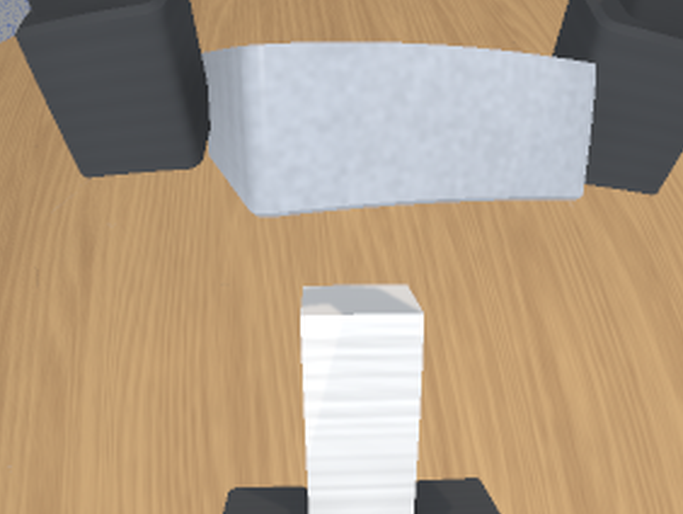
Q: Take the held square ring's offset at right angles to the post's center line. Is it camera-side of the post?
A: Yes.
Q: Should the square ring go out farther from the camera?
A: Yes
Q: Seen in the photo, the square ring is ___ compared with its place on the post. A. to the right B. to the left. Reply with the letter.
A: A
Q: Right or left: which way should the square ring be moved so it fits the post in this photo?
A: left
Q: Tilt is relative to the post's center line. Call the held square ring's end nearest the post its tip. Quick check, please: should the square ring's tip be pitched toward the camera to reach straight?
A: Yes
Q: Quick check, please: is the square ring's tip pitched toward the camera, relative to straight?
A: No
